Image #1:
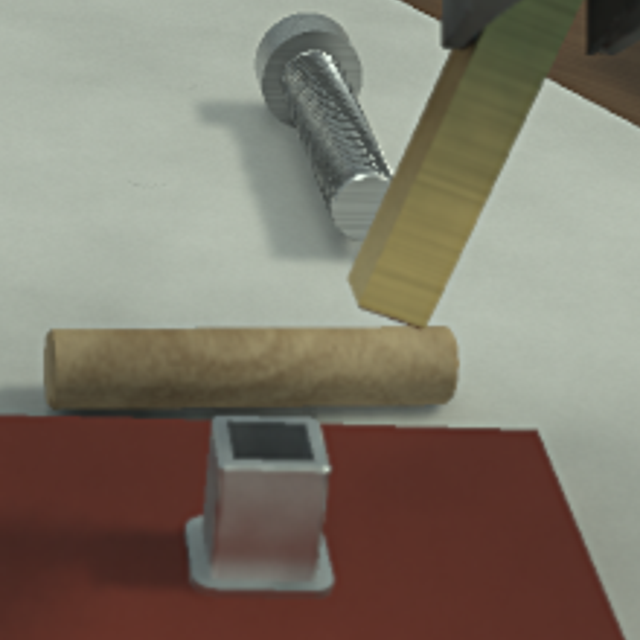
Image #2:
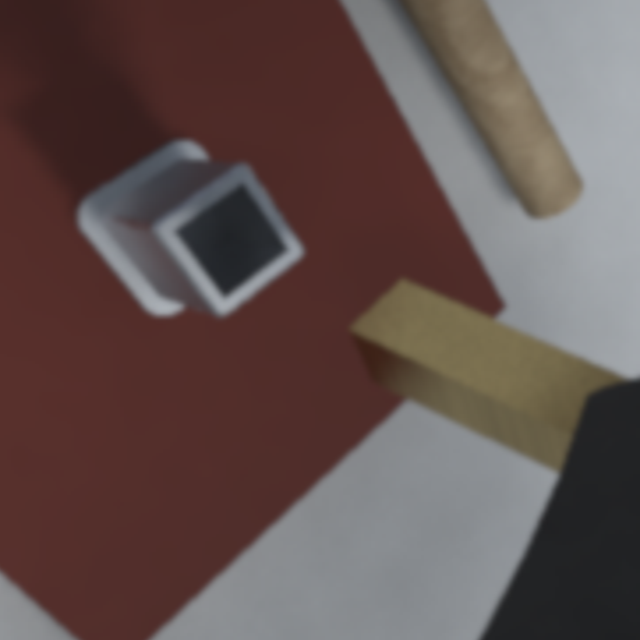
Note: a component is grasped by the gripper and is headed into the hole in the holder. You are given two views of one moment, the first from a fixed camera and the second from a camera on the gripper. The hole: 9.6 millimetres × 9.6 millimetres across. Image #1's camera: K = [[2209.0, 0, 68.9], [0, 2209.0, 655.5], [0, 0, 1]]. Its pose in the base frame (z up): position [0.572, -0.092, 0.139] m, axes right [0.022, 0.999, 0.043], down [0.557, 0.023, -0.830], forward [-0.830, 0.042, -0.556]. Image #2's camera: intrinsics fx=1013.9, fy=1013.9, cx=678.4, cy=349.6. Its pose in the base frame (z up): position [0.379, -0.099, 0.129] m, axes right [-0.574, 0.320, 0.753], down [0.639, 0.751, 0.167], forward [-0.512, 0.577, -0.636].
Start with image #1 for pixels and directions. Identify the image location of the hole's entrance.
(270, 441)
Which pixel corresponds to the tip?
(384, 306)
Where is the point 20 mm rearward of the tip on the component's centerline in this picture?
(458, 146)
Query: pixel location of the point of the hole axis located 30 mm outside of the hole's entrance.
(295, 201)
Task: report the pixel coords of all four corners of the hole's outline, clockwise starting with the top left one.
(226, 420), (306, 423), (315, 461), (233, 459)
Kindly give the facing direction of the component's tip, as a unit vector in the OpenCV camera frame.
[-0.35, 0.81, 0.46]
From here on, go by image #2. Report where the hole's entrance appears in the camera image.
(233, 241)
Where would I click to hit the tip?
(384, 329)
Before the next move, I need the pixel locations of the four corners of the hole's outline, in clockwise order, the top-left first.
(173, 230), (243, 181), (289, 250), (224, 299)
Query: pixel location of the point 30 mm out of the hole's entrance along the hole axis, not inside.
(383, 272)
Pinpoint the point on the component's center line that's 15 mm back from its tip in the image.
(488, 378)
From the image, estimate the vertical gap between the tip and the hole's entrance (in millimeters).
16.5
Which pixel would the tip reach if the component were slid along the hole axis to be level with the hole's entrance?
(307, 308)
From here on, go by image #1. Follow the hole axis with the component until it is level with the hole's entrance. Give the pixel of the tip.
(367, 433)
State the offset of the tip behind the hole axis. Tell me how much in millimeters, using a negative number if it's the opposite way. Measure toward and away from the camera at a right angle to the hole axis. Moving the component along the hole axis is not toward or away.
4.6
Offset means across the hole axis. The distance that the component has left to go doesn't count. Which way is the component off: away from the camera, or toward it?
away
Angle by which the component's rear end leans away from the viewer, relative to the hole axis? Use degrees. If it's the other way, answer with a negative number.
7
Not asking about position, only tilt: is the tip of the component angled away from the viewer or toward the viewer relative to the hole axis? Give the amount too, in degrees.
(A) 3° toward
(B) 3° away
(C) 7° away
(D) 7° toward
D
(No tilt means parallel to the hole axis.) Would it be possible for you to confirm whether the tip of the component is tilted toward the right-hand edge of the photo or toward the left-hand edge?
It is tilted toward the left-hand edge.
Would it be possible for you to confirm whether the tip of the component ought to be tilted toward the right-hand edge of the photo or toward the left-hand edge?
It ought to be tilted toward the right-hand edge.
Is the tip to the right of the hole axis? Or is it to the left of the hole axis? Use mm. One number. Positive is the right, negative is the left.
11.3
